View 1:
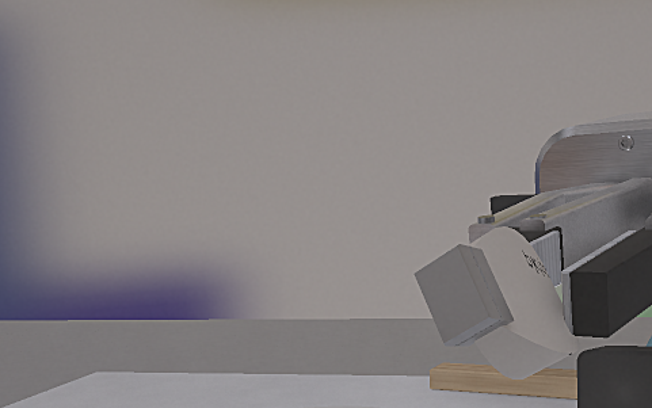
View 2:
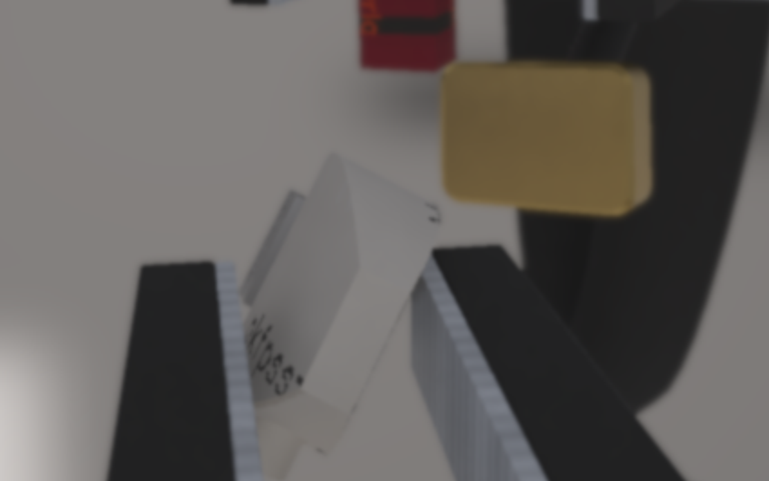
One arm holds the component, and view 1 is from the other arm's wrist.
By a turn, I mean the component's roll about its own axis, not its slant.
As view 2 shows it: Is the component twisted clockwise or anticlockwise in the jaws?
clockwise
